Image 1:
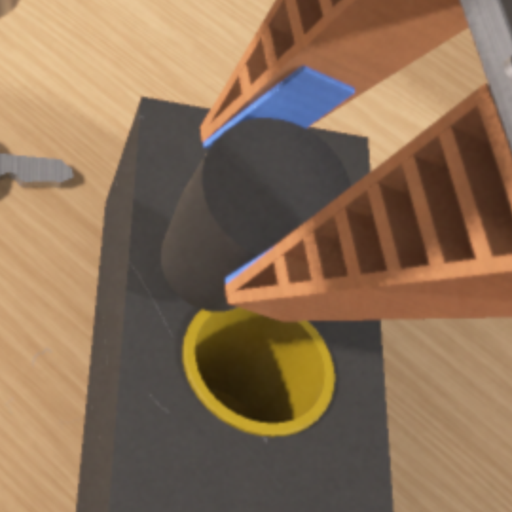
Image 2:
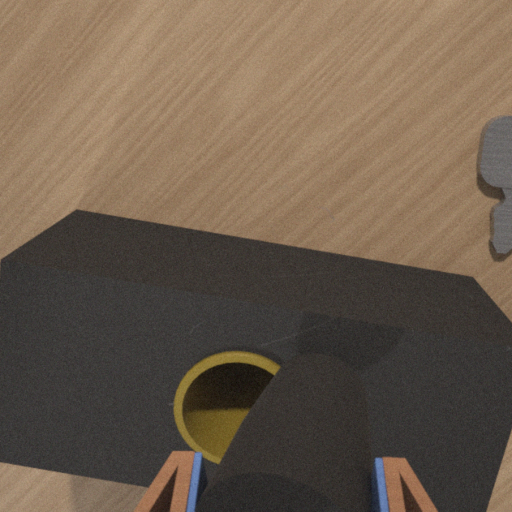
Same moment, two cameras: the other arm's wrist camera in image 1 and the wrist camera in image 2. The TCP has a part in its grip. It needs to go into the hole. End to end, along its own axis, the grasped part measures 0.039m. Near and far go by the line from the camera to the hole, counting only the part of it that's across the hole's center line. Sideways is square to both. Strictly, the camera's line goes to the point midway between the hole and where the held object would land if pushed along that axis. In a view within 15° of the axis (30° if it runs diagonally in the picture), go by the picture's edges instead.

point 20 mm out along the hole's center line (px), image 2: [227, 477]
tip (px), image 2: [319, 396]
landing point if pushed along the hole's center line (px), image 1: [203, 278]
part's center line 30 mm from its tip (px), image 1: [261, 206]
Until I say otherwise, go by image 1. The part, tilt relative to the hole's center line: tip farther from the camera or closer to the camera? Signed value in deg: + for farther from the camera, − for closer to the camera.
+9.5
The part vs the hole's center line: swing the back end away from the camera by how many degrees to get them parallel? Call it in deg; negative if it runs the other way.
+9.5
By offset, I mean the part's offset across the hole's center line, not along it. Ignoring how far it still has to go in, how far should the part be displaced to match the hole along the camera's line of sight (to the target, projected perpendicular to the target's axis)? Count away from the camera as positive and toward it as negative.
-10.2 mm
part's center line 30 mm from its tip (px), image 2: [288, 506]
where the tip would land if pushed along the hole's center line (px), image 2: [317, 380]
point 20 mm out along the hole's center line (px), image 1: [291, 310]
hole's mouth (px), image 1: [259, 361]
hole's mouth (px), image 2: [237, 413]
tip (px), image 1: [211, 262]
